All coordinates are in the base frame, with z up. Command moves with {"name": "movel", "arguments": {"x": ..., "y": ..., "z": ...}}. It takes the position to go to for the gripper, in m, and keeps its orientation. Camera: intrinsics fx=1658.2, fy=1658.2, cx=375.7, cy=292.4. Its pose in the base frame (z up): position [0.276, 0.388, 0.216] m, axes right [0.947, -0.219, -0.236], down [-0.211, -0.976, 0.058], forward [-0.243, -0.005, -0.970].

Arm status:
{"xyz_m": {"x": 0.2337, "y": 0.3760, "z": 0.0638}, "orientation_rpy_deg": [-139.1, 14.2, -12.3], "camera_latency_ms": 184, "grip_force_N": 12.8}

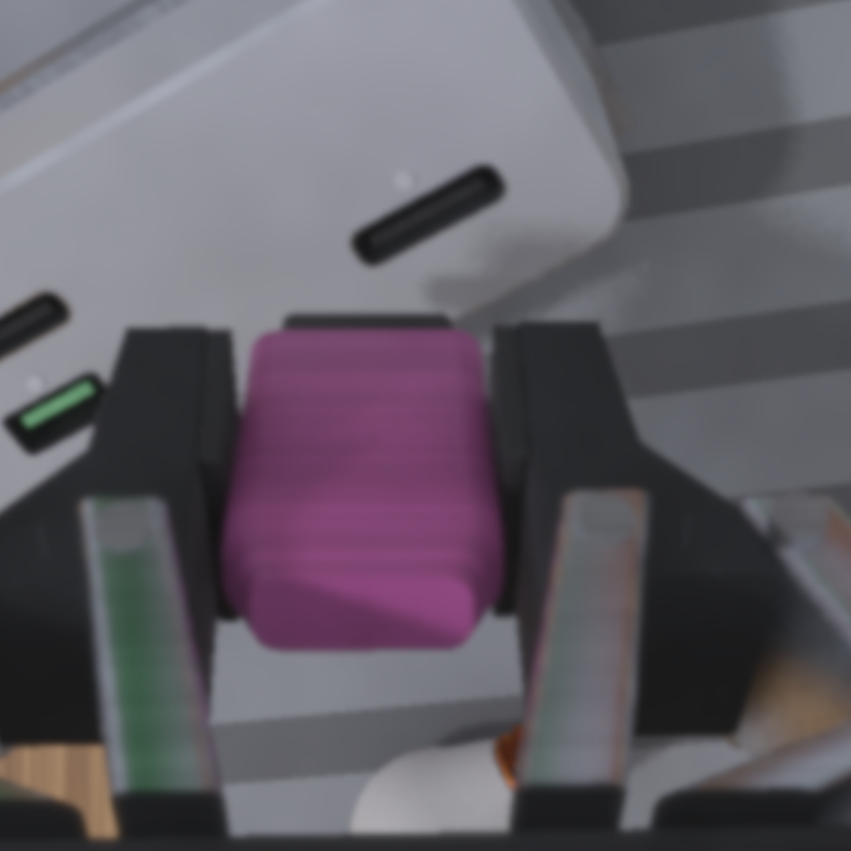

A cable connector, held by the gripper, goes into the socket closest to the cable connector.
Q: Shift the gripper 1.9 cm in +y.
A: {"name": "movel", "arguments": {"x": 0.2337, "y": 0.3950, "z": 0.0638}}
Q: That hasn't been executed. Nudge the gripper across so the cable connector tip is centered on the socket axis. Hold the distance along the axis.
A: {"name": "movel", "arguments": {"x": 0.2418, "y": 0.3796, "z": 0.0645}}
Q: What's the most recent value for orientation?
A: [-139.1, 14.2, -12.3]
